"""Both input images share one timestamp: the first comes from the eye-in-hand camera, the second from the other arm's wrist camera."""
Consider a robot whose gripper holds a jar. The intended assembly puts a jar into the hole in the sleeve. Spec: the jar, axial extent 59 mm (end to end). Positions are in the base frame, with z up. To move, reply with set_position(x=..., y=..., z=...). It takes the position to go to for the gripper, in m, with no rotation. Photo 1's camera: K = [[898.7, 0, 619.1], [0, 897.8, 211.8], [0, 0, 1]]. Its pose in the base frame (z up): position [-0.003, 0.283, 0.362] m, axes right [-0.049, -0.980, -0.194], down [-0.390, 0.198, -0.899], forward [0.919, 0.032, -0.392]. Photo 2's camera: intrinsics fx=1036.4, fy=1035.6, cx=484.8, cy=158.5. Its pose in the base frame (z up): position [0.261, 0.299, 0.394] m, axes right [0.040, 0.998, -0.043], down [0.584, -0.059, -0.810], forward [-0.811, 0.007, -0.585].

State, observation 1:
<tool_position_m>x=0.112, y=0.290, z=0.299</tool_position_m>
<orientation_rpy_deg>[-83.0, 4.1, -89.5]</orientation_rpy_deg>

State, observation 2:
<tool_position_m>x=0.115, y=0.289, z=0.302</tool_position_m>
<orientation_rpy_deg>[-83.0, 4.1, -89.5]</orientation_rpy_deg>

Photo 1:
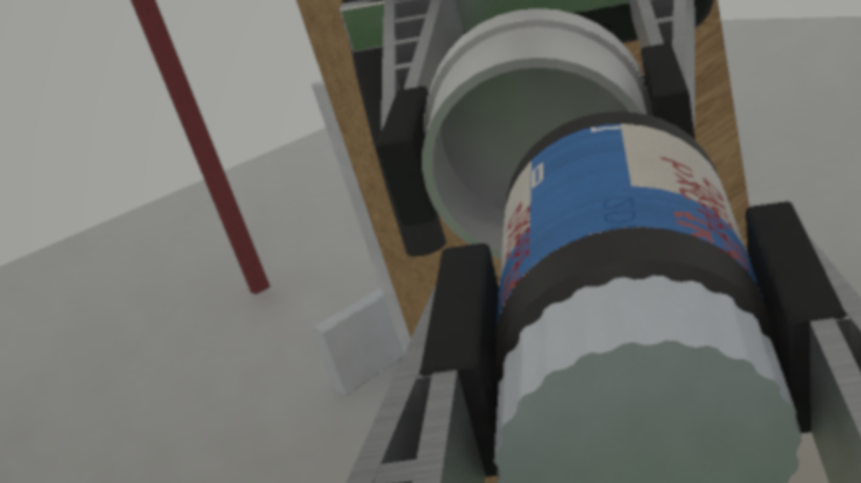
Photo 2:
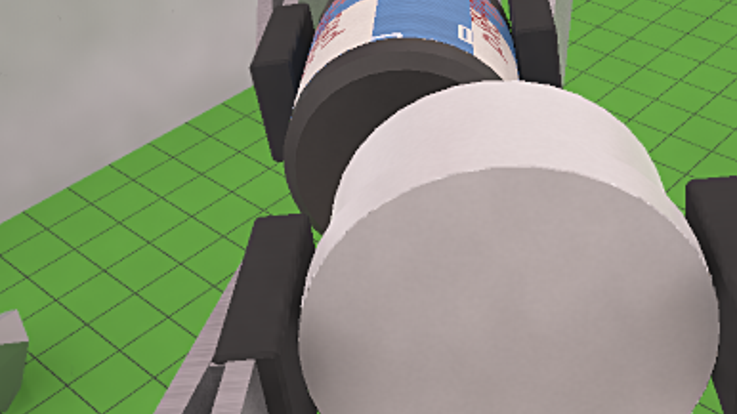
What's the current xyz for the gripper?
x=0.115, y=0.289, z=0.302
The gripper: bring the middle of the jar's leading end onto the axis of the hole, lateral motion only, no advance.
set_position(x=0.115, y=0.302, z=0.302)
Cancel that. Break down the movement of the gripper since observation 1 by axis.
x=0.003, y=-0.001, z=0.003
